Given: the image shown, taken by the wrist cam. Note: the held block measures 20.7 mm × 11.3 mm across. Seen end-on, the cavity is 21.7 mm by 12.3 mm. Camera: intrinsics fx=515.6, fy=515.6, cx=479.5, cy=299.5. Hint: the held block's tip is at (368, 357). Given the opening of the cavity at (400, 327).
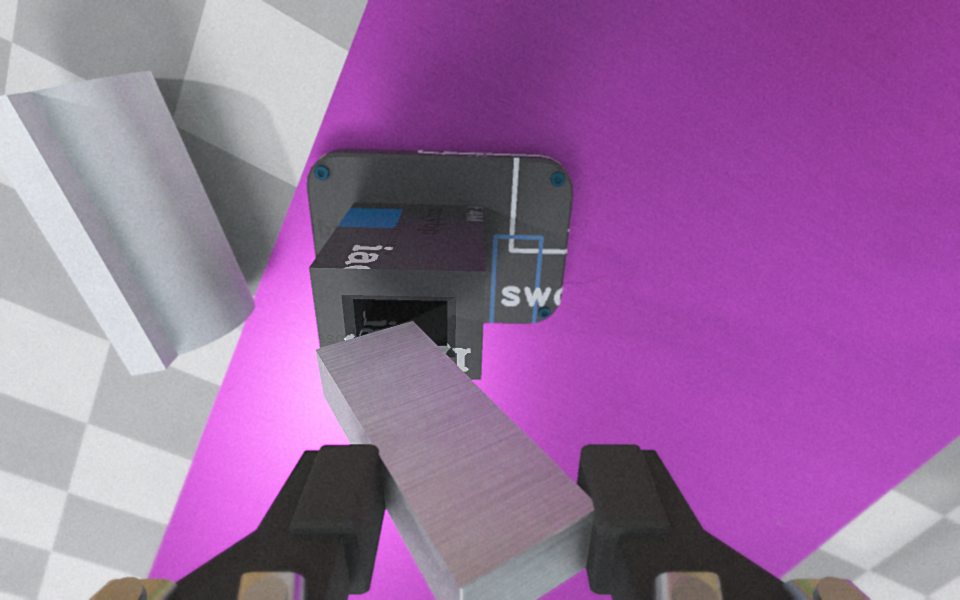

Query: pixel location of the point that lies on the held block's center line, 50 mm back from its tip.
(502, 534)

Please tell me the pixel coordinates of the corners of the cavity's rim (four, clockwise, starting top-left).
(351, 302), (447, 304), (447, 350), (355, 348)

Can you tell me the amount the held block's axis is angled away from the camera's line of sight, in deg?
37°

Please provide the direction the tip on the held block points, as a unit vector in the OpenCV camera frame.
[-0.53, -0.39, 0.75]

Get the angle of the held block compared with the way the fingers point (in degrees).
32°

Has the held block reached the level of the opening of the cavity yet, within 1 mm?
No

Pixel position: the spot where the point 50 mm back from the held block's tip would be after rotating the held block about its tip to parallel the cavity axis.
(294, 587)

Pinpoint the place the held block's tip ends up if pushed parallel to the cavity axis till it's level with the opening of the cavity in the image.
(378, 325)

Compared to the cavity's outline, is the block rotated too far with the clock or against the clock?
against

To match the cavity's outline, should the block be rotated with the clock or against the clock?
with

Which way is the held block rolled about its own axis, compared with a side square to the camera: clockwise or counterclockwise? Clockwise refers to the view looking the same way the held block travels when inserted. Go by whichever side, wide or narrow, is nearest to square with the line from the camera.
Clockwise

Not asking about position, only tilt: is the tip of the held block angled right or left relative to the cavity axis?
Left

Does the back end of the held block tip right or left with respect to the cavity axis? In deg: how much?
Right, 29°
